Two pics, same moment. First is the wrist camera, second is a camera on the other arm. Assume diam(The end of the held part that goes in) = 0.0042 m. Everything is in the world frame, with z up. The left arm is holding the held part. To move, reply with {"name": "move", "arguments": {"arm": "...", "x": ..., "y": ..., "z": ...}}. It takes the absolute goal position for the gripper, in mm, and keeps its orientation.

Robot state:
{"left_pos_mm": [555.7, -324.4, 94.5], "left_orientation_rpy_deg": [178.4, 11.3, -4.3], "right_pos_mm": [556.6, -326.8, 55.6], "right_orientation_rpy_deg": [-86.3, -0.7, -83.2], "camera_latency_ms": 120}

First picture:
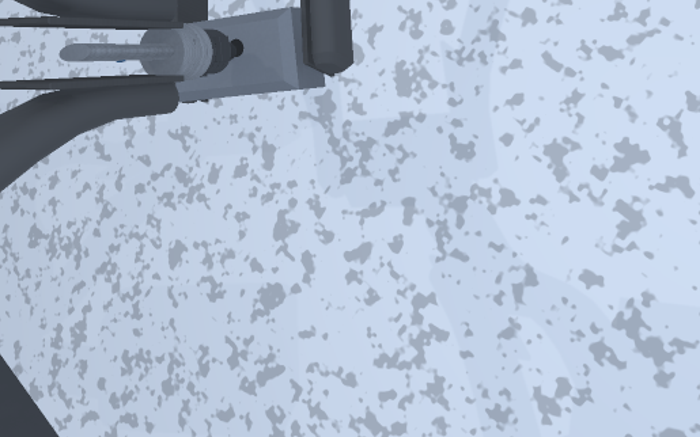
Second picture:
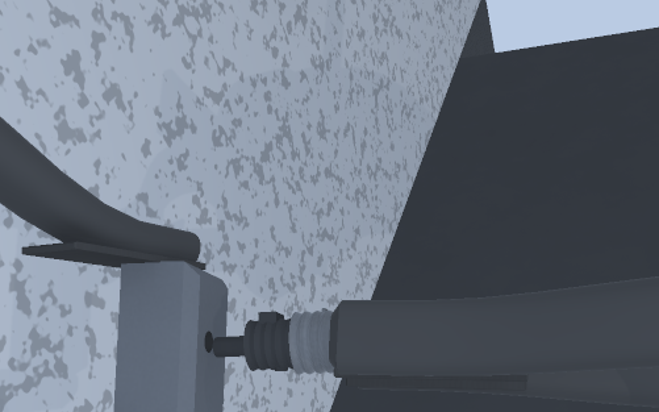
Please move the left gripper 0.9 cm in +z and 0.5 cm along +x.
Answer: {"name": "move", "arguments": {"arm": "left", "x": 560.7, "y": -324.4, "z": 103.5}}
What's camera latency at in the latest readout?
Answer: 120 ms
